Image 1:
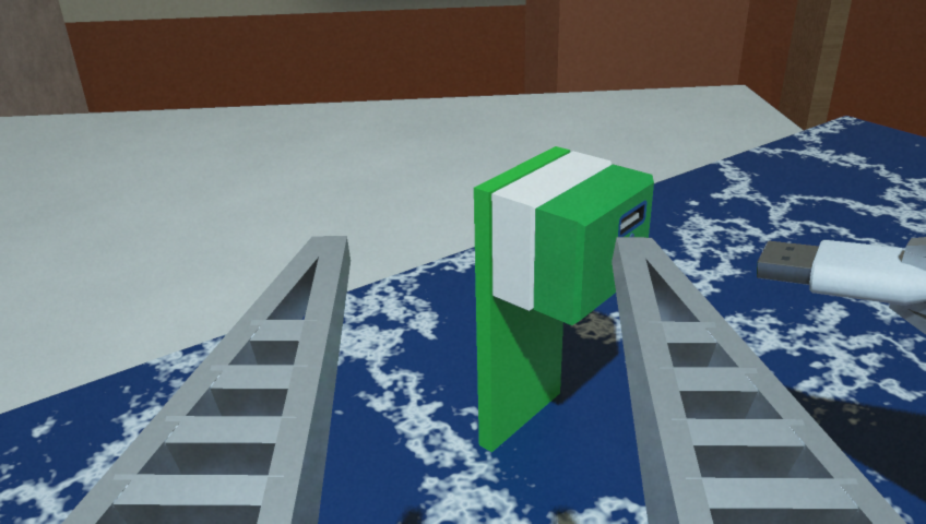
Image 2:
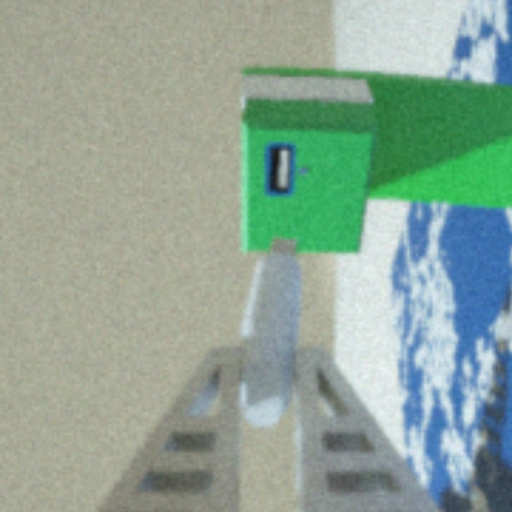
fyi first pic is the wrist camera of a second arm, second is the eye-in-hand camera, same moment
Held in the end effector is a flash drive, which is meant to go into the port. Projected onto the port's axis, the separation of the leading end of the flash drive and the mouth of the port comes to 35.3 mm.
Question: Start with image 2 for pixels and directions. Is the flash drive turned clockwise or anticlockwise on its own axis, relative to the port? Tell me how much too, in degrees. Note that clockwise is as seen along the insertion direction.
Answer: 1 deg anticlockwise
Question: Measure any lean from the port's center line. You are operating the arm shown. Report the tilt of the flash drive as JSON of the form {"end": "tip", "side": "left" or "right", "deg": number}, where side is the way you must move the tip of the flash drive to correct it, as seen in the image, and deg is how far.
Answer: {"end": "tip", "side": "left", "deg": 6}
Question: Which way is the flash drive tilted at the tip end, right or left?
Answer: Right
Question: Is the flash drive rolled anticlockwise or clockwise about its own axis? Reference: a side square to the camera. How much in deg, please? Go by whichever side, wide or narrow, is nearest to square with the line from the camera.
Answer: 6 deg anticlockwise
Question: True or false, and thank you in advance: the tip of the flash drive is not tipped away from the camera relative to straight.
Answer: False
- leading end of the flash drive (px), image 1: (762, 258)
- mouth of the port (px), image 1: (632, 219)
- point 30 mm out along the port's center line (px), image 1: (740, 252)
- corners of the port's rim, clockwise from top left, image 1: (621, 219), (644, 203), (643, 219), (620, 235)
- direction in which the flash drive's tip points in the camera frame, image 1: [-0.86, -0.13, 0.50]
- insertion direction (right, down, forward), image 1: [-0.76, -0.30, 0.57]
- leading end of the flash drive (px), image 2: (284, 266)
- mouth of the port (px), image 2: (279, 170)
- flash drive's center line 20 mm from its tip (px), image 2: (274, 326)
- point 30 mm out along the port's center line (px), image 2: (283, 249)
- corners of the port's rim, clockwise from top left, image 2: (270, 146), (291, 147), (289, 192), (268, 192)
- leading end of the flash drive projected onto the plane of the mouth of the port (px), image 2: (279, 170)
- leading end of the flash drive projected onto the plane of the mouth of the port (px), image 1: (632, 219)
